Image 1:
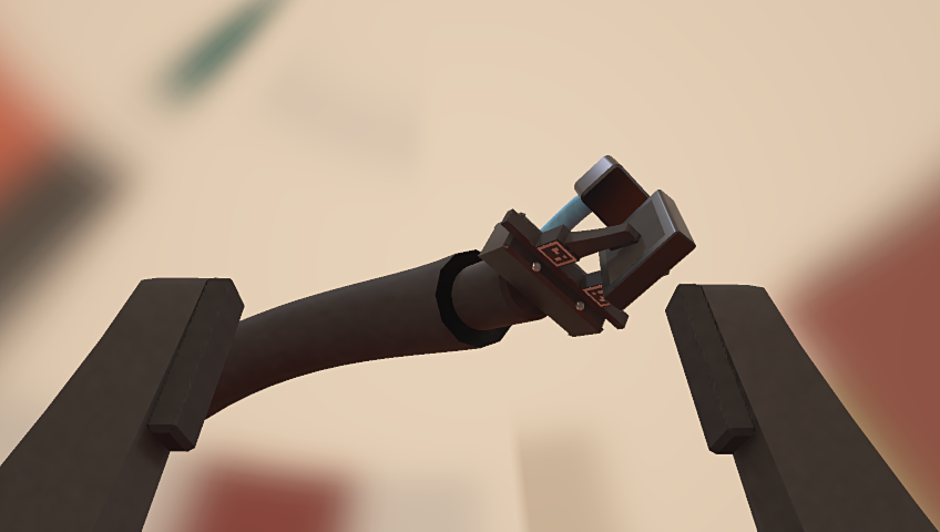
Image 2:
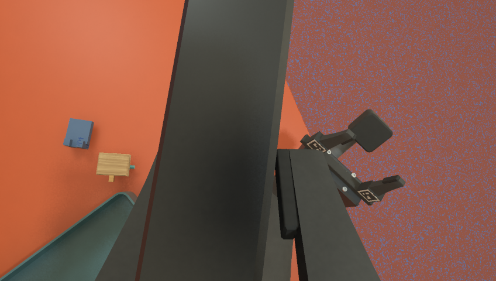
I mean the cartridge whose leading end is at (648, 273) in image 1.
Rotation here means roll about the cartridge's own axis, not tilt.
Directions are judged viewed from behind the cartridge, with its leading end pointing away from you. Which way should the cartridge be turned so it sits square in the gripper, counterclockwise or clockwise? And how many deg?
Counterclockwise, 7°

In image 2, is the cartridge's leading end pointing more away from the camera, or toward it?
Away

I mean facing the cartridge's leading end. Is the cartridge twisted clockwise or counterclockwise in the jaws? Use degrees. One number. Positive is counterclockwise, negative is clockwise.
7

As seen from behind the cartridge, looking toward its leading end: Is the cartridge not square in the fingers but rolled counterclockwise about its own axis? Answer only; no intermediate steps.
No

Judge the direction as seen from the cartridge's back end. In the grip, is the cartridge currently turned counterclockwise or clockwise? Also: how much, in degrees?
Clockwise, 7°
